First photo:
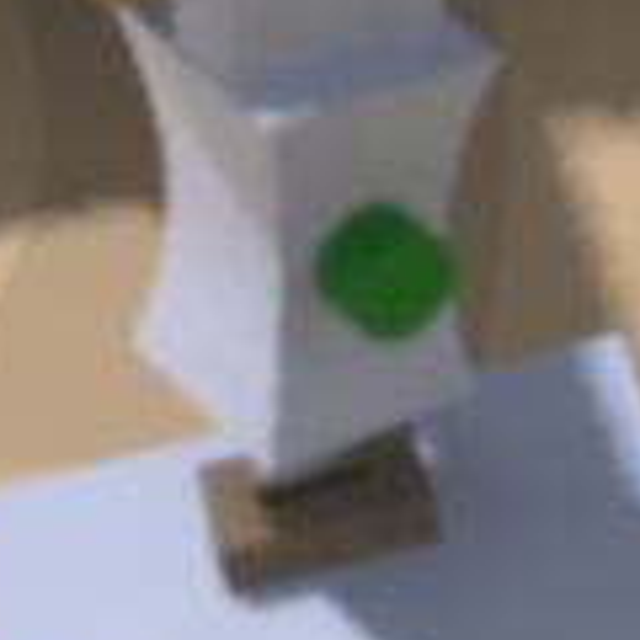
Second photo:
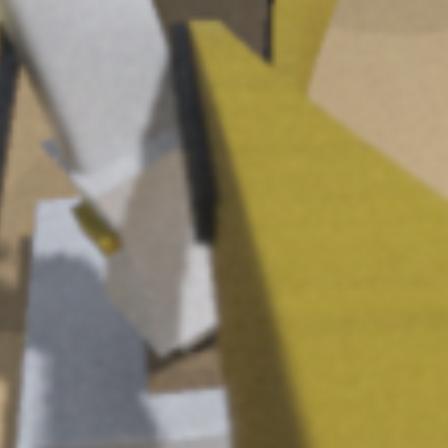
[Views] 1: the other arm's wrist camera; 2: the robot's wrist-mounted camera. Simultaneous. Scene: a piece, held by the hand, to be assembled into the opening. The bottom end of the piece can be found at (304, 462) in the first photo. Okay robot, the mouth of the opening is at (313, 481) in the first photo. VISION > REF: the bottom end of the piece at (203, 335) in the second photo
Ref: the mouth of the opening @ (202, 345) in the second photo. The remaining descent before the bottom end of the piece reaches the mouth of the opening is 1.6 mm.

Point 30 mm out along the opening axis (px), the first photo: (198, 76)
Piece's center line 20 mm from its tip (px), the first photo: (307, 185)
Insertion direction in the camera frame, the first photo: [0.08, 0.64, 0.76]
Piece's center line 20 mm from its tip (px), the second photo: (153, 207)
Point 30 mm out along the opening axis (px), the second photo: (184, 129)
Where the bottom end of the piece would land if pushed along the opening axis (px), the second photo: (203, 345)
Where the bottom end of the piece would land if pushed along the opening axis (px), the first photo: (309, 480)

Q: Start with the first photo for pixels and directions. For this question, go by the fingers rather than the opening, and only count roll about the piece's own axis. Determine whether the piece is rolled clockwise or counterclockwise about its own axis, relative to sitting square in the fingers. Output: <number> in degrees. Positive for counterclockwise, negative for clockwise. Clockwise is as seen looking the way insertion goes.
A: 25

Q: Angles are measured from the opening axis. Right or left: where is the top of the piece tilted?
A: right

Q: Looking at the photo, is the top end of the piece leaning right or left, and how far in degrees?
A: Right, 13°

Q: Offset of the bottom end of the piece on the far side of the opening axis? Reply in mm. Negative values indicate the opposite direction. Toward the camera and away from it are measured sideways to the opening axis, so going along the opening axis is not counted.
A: 0.2

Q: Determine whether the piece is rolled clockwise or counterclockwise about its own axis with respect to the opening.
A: Counterclockwise

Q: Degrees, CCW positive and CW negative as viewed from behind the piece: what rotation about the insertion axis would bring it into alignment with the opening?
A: -25°

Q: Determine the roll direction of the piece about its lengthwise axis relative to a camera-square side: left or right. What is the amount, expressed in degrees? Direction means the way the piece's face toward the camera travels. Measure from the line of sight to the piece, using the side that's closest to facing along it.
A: 35° right

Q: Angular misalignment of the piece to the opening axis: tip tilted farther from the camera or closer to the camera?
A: Closer

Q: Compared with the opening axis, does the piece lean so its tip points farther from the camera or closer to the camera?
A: Closer
